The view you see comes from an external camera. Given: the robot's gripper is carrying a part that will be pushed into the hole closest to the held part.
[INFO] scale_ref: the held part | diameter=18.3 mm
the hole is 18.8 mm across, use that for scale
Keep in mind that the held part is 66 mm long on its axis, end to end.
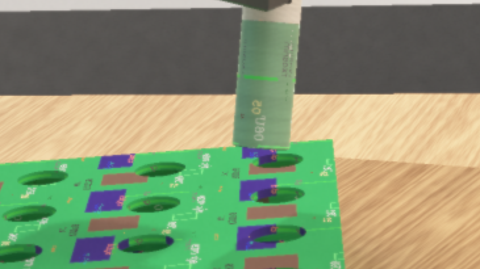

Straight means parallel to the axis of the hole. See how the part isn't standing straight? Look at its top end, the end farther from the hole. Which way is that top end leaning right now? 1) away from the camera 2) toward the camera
1
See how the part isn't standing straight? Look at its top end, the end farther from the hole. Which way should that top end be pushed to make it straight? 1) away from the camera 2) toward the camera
2
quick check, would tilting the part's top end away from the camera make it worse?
yes
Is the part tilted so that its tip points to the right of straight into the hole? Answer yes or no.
no
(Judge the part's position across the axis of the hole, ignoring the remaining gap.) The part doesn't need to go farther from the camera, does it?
Yes, it does.
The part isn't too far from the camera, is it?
No, it isn't.
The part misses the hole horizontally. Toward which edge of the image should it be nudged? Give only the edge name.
right
